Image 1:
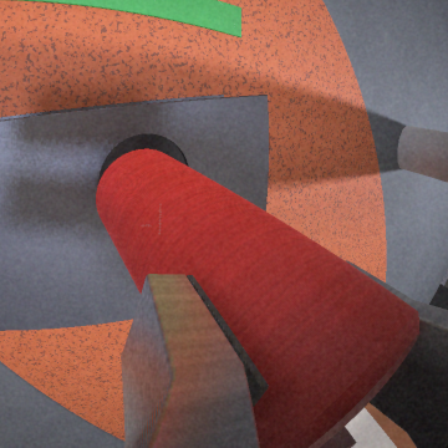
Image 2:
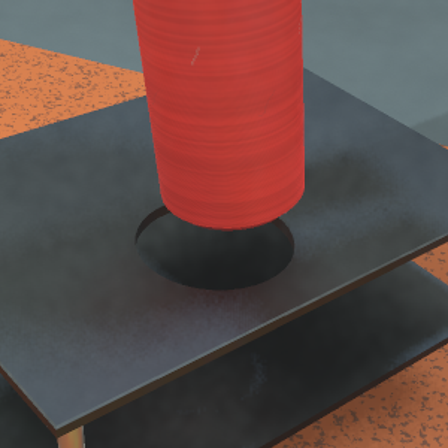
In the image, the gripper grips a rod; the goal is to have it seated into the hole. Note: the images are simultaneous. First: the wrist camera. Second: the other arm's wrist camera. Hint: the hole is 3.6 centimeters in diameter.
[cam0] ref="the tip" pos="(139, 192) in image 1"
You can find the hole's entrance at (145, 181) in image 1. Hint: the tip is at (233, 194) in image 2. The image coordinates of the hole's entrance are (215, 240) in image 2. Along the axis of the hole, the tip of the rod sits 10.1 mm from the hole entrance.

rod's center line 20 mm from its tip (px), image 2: (226, 111)
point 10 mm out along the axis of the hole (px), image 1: (153, 189)
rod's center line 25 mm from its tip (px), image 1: (170, 224)
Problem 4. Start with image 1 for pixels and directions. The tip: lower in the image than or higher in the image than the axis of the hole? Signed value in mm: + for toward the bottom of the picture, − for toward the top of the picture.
1.3
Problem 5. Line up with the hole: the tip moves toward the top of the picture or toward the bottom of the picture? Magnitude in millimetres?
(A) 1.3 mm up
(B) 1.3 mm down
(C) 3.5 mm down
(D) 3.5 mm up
A
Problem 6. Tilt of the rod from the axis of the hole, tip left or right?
left
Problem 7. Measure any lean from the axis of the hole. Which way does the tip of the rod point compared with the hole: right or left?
Left
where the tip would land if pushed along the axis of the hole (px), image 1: (133, 185)
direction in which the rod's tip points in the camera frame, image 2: [0.05, 0.73, 0.69]
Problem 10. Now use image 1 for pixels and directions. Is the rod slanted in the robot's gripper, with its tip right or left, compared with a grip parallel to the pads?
left
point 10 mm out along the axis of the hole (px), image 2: (217, 202)
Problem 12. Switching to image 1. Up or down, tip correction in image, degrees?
Down 3°
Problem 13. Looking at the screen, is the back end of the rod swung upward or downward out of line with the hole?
downward
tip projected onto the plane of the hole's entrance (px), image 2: (231, 231)
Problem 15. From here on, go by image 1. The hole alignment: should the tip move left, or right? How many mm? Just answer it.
4.9 mm right
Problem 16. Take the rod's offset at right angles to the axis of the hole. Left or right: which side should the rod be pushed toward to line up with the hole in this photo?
right
